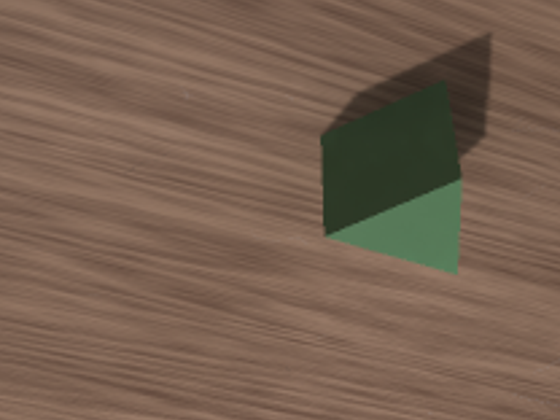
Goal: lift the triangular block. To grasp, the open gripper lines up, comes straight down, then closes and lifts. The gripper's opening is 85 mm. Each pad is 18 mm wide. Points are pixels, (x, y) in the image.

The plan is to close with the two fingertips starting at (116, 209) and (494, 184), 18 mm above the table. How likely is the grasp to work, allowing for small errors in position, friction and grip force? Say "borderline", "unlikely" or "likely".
likely
